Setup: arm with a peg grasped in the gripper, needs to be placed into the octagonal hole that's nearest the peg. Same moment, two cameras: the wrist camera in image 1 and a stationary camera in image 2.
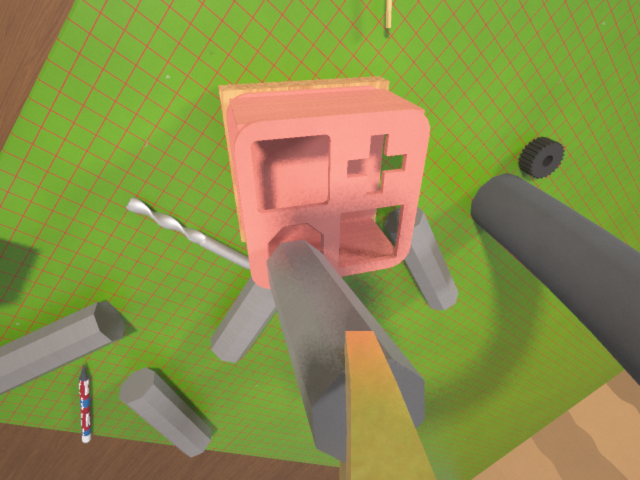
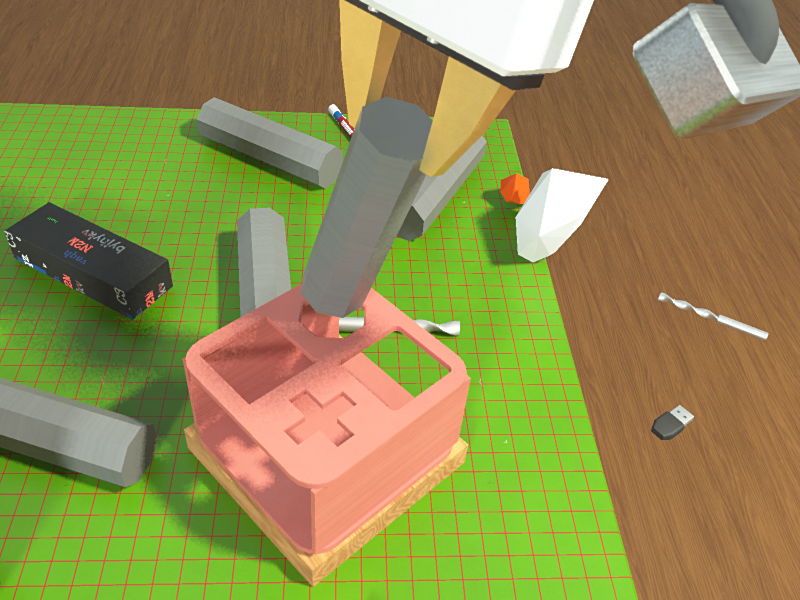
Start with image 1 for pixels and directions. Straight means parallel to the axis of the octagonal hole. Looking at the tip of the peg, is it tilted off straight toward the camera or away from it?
Away
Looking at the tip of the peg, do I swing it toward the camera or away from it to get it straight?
Toward
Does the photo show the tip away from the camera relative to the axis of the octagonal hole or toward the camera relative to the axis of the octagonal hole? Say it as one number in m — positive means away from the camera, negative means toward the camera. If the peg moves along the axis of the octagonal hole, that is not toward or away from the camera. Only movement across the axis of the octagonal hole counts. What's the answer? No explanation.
0.004
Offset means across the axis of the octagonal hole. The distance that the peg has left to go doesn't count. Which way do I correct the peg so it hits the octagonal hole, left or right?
right
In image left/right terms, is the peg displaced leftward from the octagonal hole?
Yes
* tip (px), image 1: [295, 267]
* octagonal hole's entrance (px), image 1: [296, 249]
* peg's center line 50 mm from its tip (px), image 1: [312, 300]
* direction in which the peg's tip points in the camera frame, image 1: [-0.24, -0.26, 0.93]
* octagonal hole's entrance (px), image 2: [332, 313]
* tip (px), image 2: [333, 289]
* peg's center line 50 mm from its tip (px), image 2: [354, 237]
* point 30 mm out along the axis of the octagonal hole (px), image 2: [333, 274]
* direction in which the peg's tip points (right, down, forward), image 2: [-0.29, 0.52, 0.80]
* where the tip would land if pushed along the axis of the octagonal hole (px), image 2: [332, 305]
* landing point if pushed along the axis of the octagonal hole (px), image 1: [290, 255]
